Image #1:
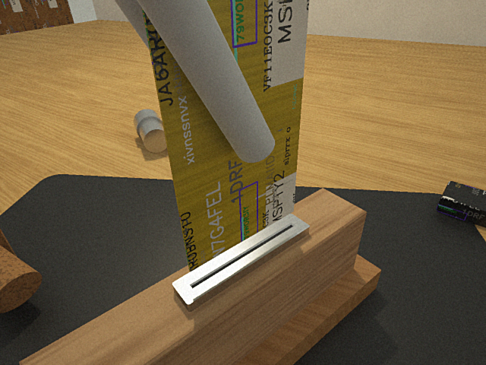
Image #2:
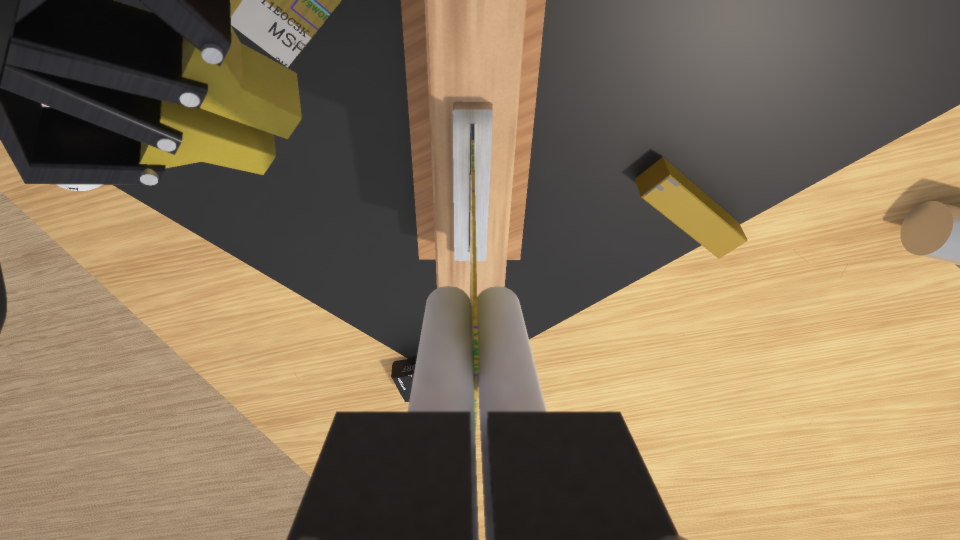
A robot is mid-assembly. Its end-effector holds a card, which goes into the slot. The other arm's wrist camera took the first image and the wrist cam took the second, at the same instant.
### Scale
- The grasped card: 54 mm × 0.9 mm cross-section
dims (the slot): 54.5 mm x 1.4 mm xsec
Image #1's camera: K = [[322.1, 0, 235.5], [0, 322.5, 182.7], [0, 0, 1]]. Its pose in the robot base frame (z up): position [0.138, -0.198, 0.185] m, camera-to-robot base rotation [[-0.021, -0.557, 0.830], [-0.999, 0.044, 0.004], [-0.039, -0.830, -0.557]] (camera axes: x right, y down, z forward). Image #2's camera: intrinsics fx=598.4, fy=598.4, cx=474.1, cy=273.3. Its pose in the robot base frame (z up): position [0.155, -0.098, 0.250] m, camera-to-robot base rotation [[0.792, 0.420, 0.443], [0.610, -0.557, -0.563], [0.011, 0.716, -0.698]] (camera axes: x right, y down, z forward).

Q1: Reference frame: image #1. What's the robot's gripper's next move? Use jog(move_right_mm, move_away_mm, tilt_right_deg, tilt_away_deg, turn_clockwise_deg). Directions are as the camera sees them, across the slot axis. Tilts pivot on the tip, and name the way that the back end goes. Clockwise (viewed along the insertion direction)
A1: jog(0.1, 0.1, 0, 0, 0)
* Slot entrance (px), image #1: (247,252)
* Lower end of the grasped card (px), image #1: (246,238)
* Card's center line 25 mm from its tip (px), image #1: (244,188)
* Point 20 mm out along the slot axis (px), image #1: (246,215)
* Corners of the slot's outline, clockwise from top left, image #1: (193,283), (289,224), (291,226), (195,285)
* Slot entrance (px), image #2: (471,193)
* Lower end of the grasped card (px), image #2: (471,207)
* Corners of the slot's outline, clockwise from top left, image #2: (470,127), (474,127), (472,248), (468,248)
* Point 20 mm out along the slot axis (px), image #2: (471,232)
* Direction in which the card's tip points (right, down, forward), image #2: [-0.01, -0.71, 0.70]
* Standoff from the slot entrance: 7.9 mm
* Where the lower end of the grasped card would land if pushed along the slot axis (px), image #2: (471,193)
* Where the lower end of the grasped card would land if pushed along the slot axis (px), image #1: (246,252)
